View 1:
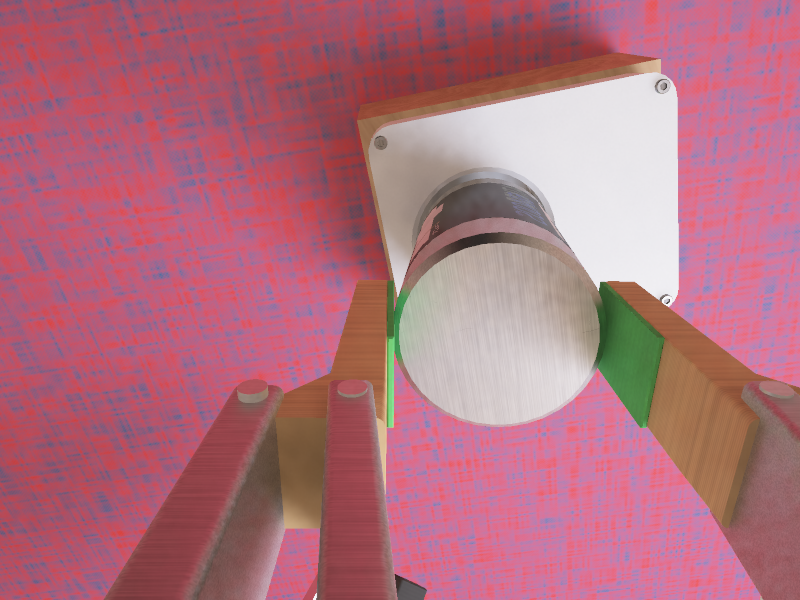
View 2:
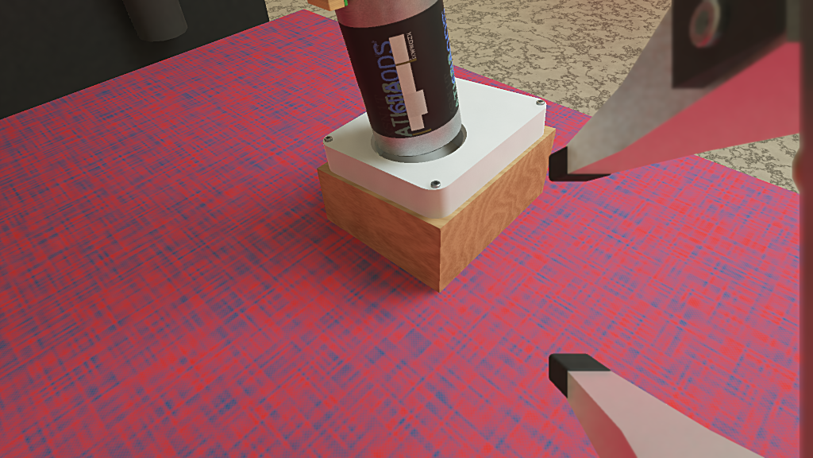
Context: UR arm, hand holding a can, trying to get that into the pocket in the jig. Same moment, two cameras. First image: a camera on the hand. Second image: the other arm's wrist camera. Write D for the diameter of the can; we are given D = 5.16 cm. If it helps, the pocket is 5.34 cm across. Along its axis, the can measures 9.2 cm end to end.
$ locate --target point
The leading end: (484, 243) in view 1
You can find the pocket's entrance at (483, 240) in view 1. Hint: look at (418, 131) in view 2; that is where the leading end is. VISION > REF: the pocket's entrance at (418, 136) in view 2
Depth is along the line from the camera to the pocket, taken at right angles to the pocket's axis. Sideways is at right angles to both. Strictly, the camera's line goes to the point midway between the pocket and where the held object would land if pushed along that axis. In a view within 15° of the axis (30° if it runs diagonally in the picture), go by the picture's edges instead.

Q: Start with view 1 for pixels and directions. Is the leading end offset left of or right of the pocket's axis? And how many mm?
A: left, 0.3 mm
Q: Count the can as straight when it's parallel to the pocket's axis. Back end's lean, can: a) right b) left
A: b
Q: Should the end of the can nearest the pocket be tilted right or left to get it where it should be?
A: left
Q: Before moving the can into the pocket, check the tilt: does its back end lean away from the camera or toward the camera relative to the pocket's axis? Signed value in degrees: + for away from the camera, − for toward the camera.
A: -5
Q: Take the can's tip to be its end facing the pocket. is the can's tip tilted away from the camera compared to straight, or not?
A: yes
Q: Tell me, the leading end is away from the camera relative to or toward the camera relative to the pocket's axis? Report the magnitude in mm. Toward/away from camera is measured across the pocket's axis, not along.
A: away, 0.5 mm
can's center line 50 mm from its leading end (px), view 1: (490, 284)
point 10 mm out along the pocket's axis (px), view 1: (487, 247)
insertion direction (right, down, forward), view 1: [-0.01, -0.37, 0.93]
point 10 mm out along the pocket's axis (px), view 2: (416, 121)
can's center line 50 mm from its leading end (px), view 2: (399, 50)
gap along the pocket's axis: 3.1 mm
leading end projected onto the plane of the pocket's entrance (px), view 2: (418, 136)
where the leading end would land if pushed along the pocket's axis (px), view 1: (483, 241)
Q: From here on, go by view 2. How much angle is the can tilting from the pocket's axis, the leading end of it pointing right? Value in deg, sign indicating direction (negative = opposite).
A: +6
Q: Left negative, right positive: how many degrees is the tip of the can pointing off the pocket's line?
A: 6°
